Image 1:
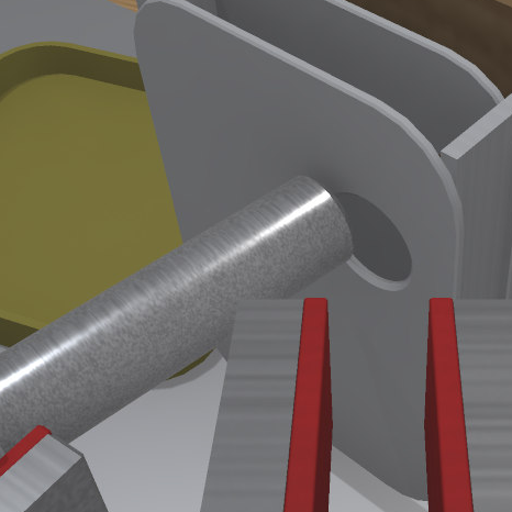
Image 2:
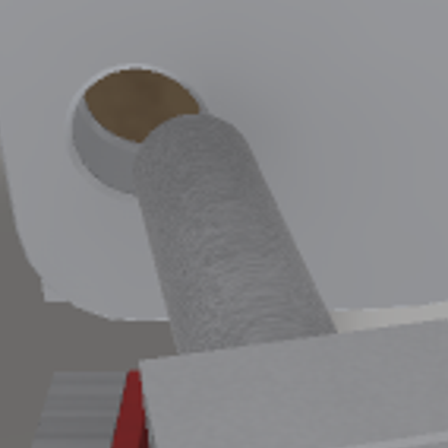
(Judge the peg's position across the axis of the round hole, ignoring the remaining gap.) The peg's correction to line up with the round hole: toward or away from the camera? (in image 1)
Toward
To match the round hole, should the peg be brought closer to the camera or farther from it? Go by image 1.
Closer
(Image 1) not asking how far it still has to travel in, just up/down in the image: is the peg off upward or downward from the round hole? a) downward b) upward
b
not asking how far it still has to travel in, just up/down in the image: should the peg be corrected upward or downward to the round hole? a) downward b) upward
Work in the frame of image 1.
a
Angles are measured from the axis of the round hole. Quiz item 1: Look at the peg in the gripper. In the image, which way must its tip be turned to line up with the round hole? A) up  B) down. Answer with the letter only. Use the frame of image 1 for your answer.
A
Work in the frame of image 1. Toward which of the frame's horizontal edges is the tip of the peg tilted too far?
Toward the bottom edge
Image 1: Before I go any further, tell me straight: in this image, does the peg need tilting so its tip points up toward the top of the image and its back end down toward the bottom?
Yes
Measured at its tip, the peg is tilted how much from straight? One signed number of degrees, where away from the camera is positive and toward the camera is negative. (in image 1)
-5.9°
